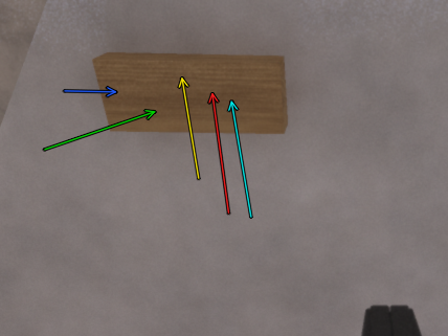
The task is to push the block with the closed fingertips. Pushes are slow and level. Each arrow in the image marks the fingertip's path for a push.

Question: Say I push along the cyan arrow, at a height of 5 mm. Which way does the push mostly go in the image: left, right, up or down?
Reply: up

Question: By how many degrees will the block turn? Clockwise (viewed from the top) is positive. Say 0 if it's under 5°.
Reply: -26
